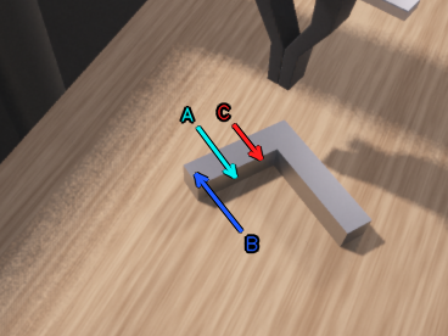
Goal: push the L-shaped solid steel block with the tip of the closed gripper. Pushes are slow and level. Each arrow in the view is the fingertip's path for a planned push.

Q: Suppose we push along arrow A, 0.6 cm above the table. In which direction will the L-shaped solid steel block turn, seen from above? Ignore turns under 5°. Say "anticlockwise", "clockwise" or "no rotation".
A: anticlockwise
